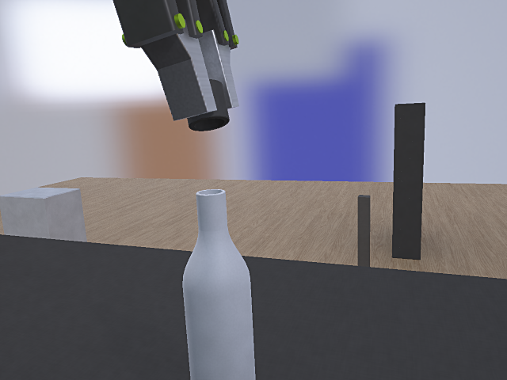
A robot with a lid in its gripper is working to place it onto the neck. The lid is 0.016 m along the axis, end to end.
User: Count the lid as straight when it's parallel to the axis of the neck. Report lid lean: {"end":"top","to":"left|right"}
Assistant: {"end":"top","to":"left"}

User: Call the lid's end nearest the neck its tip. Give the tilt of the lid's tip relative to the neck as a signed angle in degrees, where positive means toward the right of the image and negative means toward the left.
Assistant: +7°

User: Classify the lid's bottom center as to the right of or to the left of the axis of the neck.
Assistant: Right

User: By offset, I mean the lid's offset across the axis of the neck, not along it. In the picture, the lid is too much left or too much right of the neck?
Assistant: Too much right

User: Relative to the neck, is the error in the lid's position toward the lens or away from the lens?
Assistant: Away from the lens

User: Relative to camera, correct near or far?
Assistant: Near

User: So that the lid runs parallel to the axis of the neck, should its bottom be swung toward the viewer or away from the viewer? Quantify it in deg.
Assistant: Away, 20 degrees

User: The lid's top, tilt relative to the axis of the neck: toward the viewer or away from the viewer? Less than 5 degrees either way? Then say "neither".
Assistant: Away
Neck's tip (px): [210, 192]
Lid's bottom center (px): [209, 124]
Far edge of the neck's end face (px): [210, 189]
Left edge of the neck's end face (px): [195, 193]
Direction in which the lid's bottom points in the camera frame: [0.20, 0.97, -0.16]
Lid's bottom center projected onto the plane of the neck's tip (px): [213, 189]
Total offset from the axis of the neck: 5 mm
